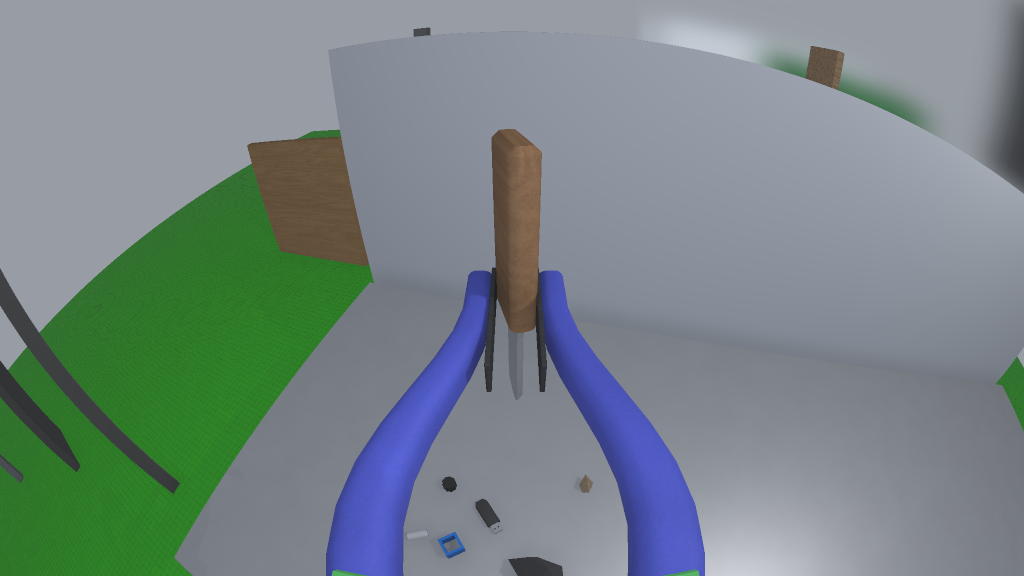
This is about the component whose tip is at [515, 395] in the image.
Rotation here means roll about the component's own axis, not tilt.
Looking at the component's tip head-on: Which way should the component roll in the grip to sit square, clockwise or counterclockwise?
Counterclockwise
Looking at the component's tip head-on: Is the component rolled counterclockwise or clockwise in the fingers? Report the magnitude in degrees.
15° clockwise
